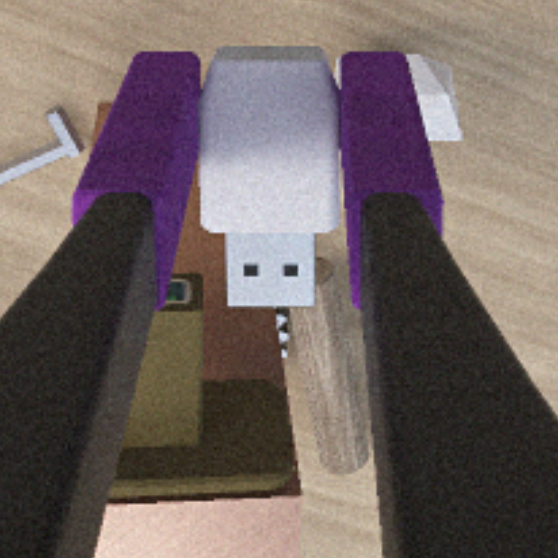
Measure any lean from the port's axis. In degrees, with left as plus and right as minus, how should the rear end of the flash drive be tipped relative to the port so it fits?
-2°

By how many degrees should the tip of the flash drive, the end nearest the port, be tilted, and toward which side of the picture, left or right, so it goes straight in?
2° to the left

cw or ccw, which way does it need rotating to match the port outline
ccw

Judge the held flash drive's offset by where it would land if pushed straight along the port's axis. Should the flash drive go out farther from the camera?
Yes

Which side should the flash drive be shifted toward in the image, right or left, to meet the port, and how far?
Left, 19 mm

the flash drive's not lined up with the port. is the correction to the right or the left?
to the left
